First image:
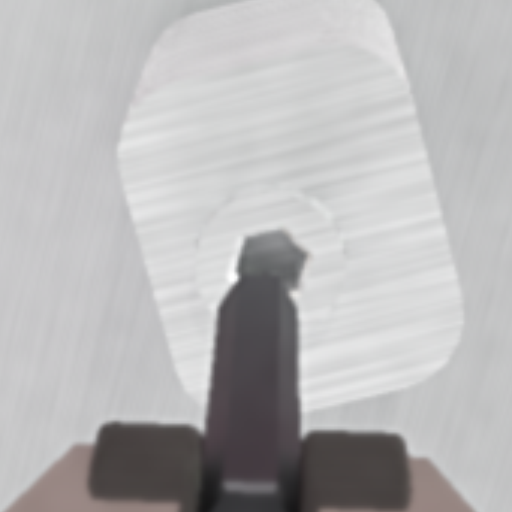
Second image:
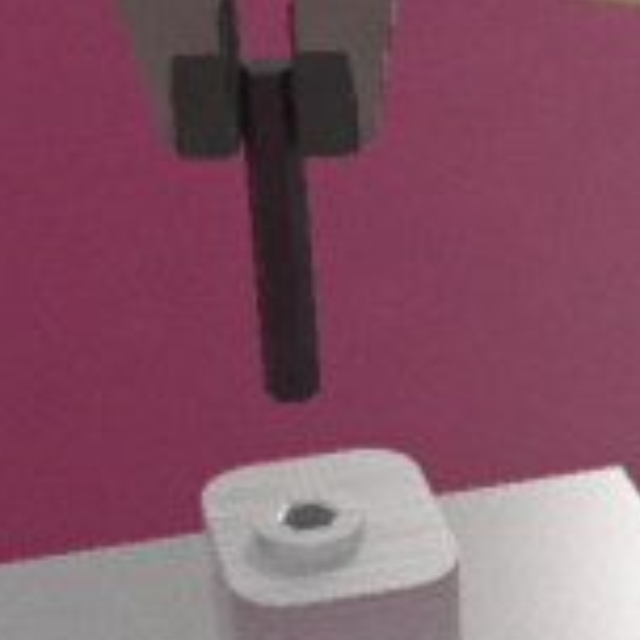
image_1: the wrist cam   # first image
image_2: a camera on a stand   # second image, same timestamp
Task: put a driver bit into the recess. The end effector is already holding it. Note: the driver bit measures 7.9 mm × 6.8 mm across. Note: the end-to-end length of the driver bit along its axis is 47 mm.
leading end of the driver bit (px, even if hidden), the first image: (258, 306)
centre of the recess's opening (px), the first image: (270, 266)
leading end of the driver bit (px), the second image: (292, 393)
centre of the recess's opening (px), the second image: (308, 514)
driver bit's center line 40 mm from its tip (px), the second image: (271, 116)
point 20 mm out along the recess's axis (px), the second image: (298, 387)
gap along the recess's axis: 18.1 mm
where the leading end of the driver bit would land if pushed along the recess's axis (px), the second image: (301, 507)
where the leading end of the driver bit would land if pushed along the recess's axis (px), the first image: (260, 248)
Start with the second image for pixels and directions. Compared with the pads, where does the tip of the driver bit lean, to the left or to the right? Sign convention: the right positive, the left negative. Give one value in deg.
0
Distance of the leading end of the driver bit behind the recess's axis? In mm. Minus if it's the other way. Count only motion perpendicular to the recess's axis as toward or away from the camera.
2.0
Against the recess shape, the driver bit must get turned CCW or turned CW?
CCW
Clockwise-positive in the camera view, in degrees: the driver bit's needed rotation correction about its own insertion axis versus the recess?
-17°
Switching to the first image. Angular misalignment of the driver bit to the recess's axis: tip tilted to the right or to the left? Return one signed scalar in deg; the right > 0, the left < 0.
0
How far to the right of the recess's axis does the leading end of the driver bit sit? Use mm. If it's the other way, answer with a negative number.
-1.1
